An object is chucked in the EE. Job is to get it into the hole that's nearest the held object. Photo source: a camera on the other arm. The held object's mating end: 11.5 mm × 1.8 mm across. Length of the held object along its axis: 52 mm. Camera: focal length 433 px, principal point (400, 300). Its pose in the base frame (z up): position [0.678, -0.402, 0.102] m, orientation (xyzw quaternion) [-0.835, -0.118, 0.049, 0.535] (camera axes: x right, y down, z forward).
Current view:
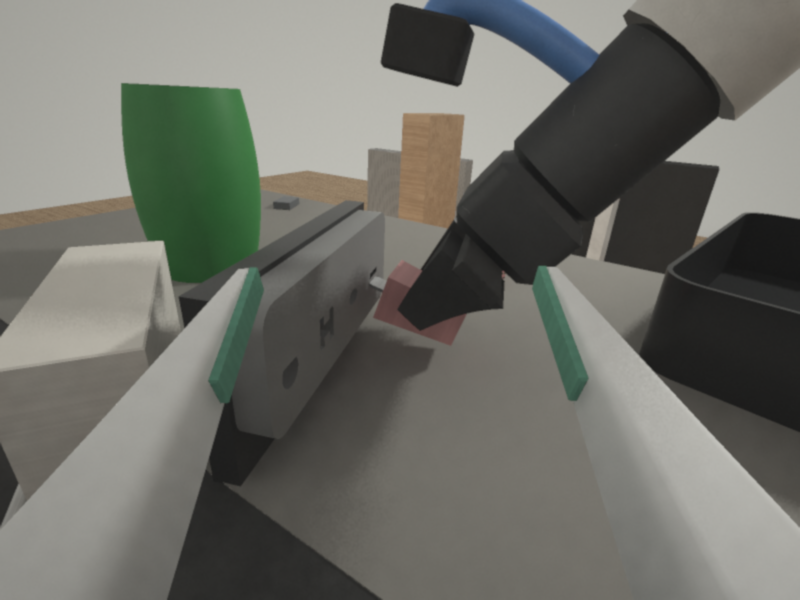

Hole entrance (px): (373, 272)
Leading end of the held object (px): (372, 280)
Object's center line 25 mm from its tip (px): (414, 299)
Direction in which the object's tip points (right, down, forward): [-0.91, -0.41, 0.08]
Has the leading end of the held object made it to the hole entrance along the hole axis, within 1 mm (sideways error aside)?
Yes
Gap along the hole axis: 0 mm
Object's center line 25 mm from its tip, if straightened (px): (417, 287)
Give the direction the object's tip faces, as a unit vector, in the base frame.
[-0.96, 0.01, 0.30]
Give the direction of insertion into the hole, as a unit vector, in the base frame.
[-1.00, -0.02, 0.00]
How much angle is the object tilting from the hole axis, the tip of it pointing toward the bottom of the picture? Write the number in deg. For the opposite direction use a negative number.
-16
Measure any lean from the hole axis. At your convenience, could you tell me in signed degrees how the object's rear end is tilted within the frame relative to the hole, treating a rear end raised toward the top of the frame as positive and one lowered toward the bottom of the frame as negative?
-16°
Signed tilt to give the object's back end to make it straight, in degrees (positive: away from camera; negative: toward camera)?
-6°
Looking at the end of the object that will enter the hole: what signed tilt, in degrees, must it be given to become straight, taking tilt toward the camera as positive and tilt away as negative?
-6°
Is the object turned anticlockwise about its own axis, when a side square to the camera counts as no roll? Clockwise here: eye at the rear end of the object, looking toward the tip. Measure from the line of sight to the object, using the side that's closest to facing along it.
Yes
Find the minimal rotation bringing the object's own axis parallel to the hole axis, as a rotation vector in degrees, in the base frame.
[0, -17, 1]
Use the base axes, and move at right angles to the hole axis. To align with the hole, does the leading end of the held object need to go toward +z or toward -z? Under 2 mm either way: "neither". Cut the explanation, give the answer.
+z
